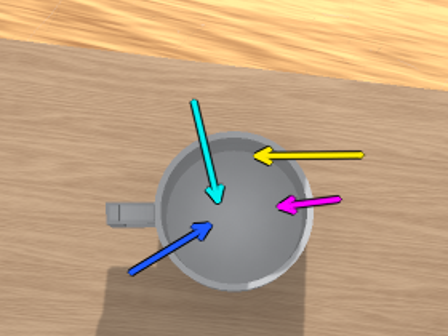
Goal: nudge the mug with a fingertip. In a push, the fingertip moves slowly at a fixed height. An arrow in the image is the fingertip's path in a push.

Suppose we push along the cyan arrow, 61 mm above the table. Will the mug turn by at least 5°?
No.
